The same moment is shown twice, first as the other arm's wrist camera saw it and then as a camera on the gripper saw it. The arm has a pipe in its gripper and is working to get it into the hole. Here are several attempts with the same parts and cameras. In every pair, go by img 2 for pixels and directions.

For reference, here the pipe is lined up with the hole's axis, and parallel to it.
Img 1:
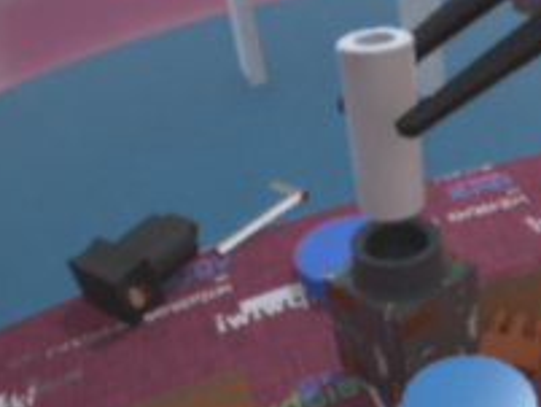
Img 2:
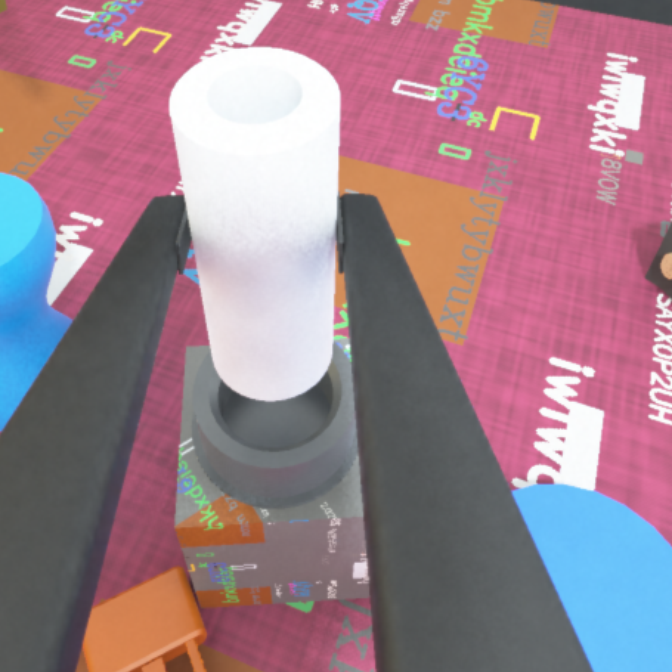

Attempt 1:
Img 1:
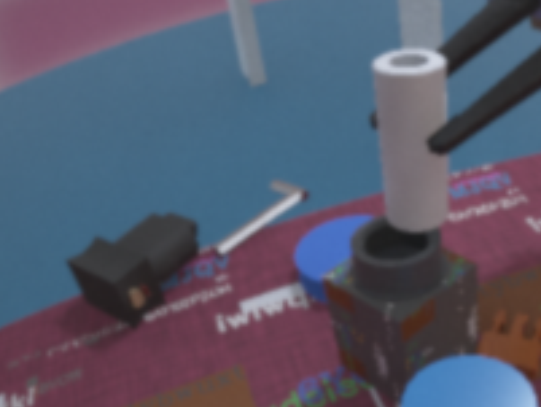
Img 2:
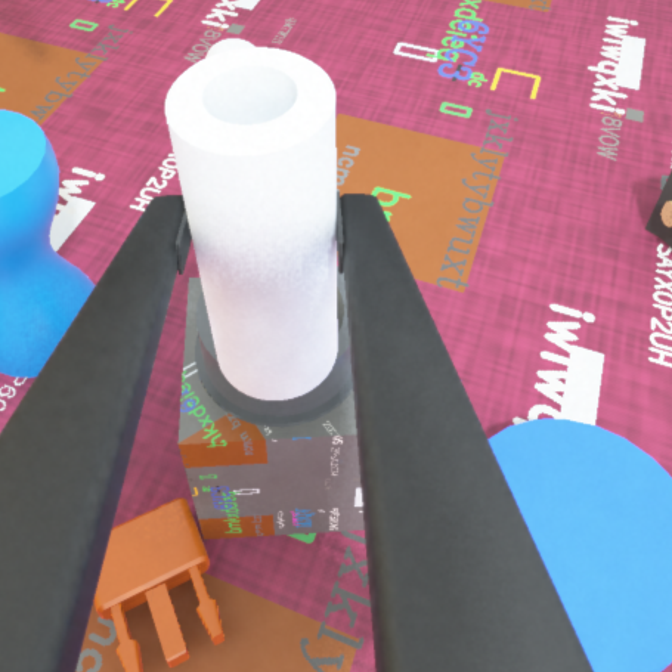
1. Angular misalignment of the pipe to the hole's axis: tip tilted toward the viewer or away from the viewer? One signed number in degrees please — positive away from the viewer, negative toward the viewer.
0
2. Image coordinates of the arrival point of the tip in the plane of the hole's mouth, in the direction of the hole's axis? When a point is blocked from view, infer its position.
(278, 359)

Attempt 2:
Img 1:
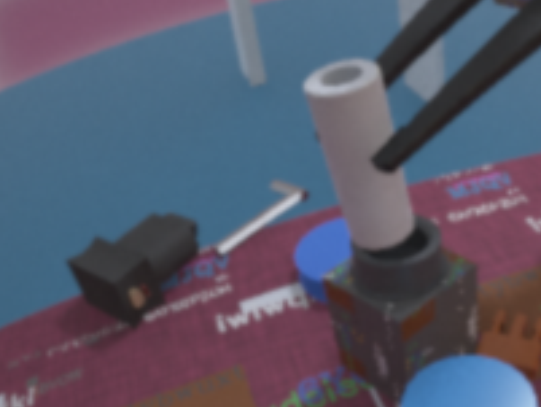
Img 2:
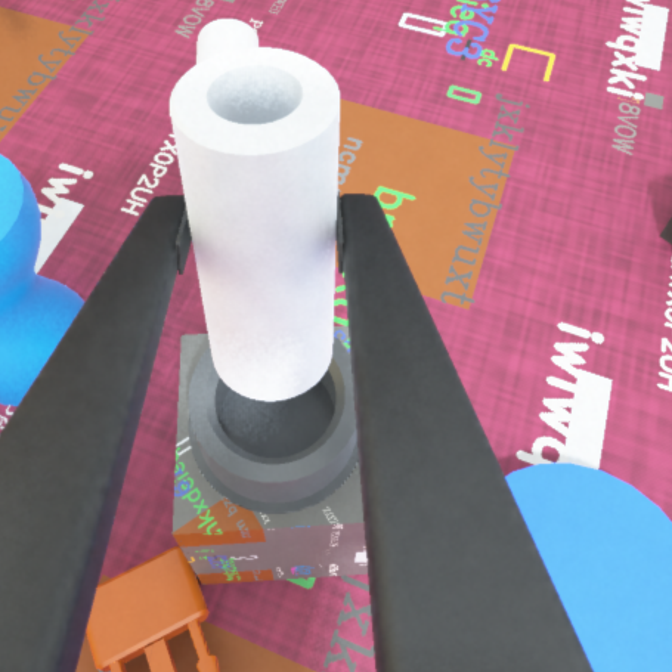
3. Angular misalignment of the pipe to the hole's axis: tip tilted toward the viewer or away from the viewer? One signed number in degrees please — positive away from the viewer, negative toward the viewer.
-8
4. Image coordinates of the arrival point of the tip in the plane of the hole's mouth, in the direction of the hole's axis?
(274, 364)
